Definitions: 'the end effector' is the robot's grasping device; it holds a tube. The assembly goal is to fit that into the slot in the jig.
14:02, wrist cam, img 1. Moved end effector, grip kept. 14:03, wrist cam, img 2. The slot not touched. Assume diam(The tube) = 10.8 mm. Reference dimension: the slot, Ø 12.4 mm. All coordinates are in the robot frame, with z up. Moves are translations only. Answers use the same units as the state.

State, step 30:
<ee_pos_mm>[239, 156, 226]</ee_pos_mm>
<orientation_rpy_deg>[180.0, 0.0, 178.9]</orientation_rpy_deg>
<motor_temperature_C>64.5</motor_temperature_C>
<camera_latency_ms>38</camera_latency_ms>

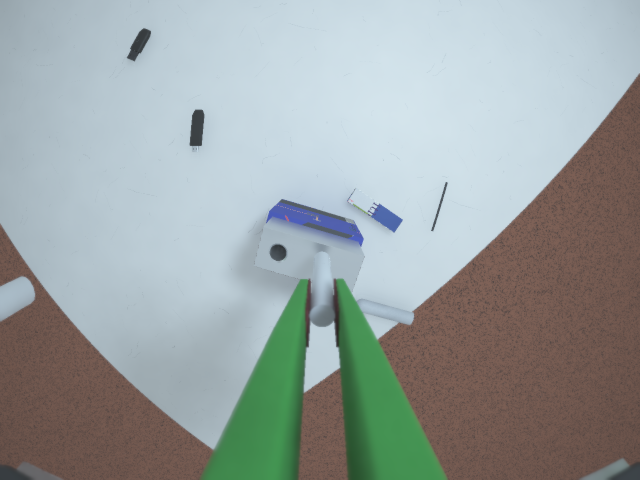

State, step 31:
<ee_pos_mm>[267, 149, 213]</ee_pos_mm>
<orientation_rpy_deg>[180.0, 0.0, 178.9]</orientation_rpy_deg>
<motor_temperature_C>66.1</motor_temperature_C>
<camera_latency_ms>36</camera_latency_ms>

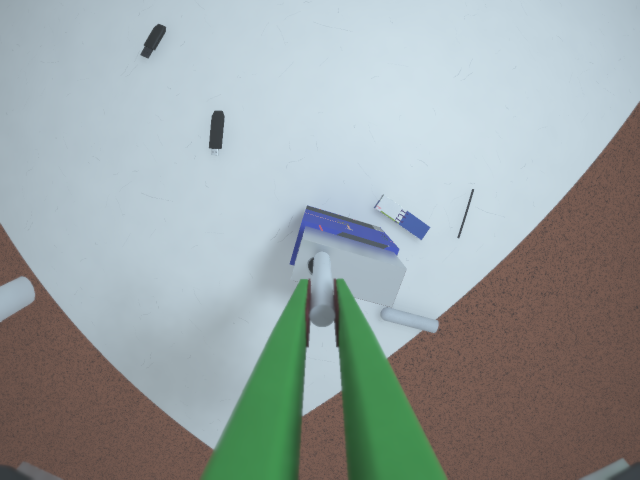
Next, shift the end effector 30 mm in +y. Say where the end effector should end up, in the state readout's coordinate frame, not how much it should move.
[267, 179, 213]
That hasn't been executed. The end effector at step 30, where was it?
[239, 156, 226]
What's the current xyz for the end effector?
[267, 149, 213]
